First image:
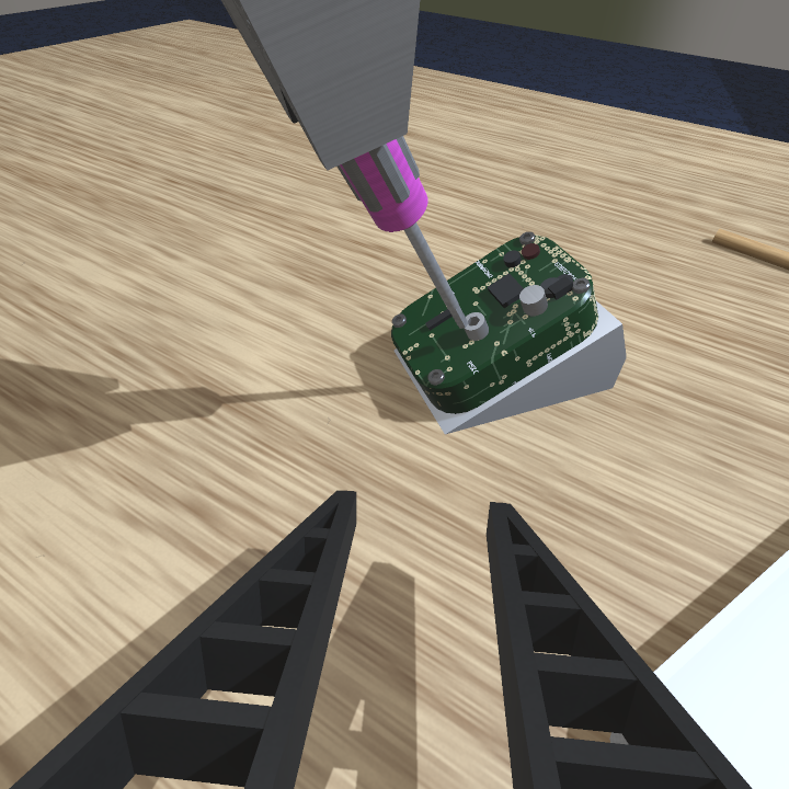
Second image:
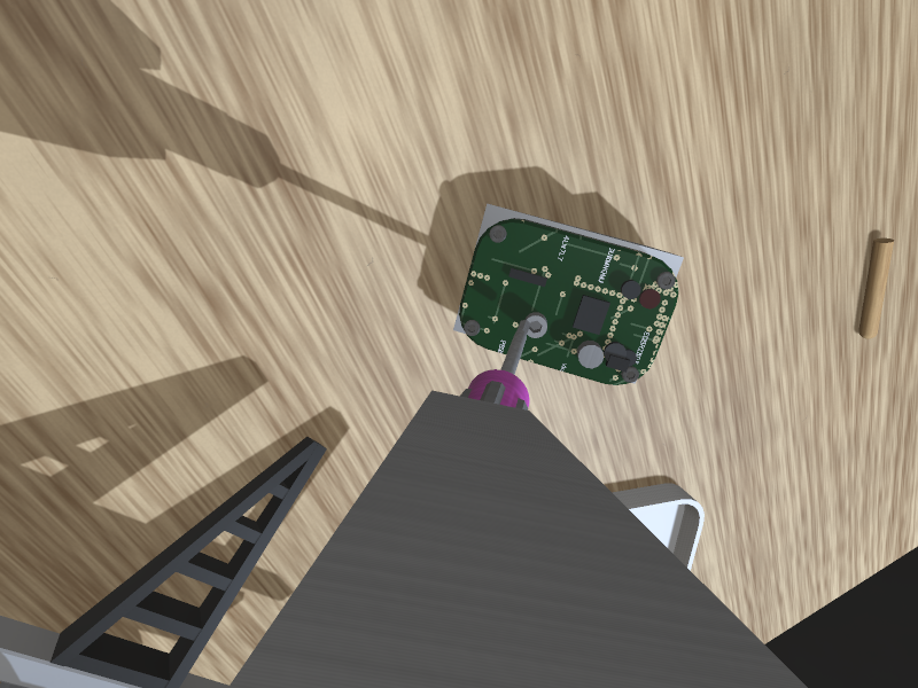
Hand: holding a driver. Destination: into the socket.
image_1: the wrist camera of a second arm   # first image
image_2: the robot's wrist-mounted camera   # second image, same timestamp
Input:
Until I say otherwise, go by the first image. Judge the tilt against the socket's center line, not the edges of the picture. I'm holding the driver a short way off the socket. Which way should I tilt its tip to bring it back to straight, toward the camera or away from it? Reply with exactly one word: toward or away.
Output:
toward

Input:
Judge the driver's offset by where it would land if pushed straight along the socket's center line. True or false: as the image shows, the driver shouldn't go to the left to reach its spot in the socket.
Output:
True

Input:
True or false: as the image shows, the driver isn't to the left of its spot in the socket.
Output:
False
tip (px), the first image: (463, 324)
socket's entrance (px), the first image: (473, 321)
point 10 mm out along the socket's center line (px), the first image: (463, 298)
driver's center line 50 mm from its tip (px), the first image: (397, 202)
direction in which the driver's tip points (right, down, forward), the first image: [0.39, 0.42, 0.82]
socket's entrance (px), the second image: (535, 326)
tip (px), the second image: (524, 324)
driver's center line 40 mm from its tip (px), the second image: (503, 382)
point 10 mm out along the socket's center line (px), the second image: (535, 335)
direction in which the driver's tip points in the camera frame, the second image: [0.23, -0.34, 0.91]
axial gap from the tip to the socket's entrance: 1.2 mm
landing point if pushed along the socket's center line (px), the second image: (525, 323)
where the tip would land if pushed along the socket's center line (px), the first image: (464, 326)
